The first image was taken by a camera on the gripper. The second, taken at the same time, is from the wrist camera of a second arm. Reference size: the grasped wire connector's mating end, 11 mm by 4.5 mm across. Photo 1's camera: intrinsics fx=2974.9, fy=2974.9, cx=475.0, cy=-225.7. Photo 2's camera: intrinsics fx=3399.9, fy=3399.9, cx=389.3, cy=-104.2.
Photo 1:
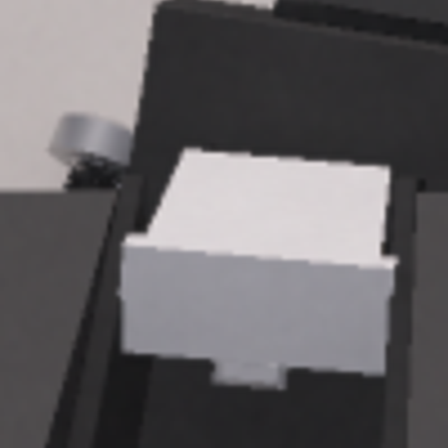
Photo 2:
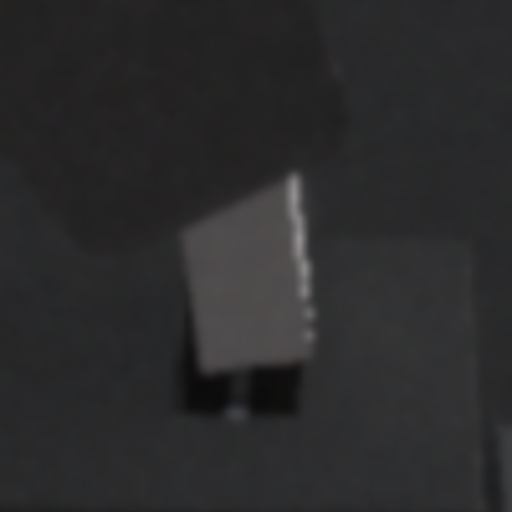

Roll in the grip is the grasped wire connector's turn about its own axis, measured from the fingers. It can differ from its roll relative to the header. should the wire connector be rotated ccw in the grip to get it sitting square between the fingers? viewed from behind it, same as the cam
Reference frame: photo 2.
yes
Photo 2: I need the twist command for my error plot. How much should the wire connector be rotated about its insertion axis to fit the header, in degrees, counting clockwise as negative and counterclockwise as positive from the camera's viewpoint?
-4°
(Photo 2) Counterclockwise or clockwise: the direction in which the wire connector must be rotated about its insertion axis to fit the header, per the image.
clockwise
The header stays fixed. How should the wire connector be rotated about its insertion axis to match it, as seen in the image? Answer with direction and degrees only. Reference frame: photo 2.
clockwise 4 degrees
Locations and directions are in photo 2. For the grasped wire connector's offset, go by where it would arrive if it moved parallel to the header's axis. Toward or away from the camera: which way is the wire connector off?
Away from the camera
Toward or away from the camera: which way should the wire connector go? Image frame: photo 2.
Toward the camera
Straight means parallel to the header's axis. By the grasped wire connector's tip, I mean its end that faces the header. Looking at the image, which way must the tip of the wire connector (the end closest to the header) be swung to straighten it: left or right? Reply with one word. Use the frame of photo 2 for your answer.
left
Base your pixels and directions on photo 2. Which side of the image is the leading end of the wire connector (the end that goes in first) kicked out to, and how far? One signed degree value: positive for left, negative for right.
-7°
